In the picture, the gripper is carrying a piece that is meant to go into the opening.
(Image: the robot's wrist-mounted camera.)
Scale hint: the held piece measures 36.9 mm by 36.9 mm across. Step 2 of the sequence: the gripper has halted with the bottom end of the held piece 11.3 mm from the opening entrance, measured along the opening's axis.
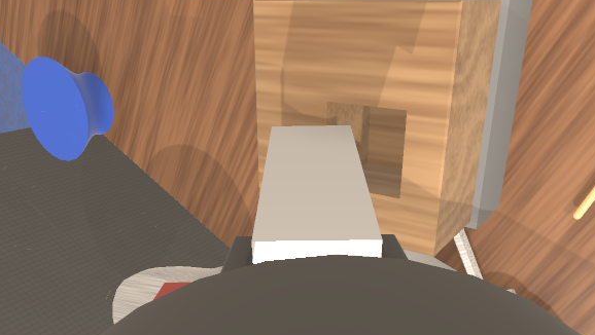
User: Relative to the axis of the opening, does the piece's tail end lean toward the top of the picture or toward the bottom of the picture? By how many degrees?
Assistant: 18.0 deg down

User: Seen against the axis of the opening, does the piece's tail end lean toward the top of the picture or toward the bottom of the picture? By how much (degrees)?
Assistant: 18.0 deg down

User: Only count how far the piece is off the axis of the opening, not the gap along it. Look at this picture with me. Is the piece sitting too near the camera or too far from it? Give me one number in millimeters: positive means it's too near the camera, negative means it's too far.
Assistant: -22.9 mm

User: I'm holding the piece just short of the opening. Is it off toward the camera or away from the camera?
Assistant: It's off away from the camera.

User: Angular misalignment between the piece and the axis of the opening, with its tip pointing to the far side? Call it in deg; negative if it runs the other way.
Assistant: 28.4

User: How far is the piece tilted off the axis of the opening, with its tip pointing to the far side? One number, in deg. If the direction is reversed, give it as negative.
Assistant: 28.4
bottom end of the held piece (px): [311, 163]
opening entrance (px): [363, 149]
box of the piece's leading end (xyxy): [271, 125, 350, 199]
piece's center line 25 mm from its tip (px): [312, 181]
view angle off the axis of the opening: 29.9 deg
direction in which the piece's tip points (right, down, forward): [0.00, -0.49, 0.87]
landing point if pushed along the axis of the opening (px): [323, 158]
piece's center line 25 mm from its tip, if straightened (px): [281, 176]
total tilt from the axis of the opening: 33.2 deg
